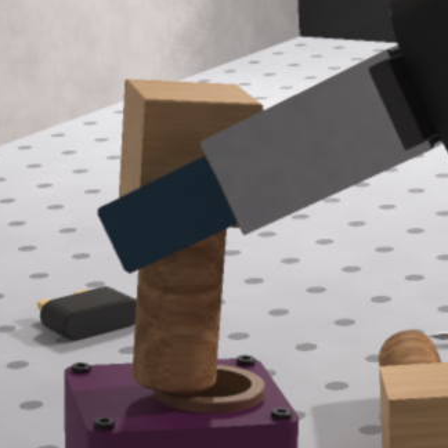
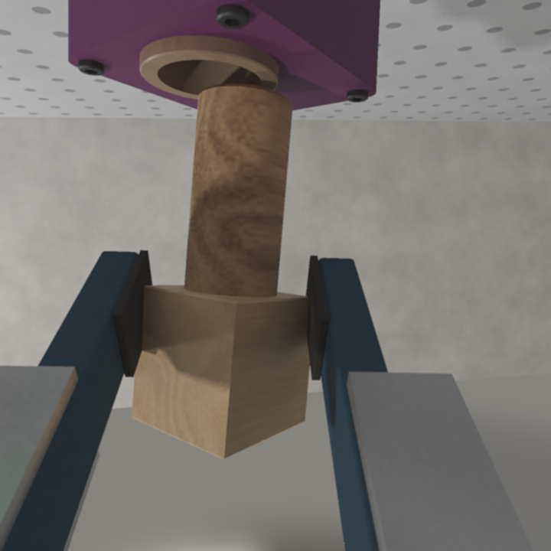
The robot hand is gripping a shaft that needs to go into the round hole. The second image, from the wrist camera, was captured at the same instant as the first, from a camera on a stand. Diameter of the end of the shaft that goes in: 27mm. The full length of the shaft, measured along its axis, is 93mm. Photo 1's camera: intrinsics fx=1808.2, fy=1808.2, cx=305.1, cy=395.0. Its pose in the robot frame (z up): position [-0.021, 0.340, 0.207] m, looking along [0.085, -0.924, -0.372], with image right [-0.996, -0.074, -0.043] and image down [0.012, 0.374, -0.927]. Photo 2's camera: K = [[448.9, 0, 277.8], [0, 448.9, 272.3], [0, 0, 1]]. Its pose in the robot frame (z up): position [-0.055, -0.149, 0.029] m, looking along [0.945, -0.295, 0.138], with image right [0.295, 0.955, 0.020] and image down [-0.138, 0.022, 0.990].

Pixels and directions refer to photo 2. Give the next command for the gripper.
Tilt the shaft's rear end 3.1° right, pivoting on its tip. Shift the shaft 10.0 mm left and 7.5 mm to the near side. Then push it straight in.
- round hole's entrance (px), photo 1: [209, 382]
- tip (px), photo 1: [173, 381]
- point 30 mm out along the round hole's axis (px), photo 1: [212, 294]
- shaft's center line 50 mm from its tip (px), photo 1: [183, 229]
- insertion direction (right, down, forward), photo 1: [-0.04, 0.94, 0.35]
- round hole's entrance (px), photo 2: [210, 80]
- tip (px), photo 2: [246, 99]
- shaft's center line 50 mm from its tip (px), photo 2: [232, 273]
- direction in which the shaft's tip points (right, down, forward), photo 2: [0.08, -1.00, -0.04]
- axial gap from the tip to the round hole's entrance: 2.0 mm
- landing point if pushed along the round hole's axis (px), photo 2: [246, 92]
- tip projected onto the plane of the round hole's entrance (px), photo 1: [173, 386]
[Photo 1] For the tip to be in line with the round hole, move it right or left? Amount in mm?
right, 11.6 mm
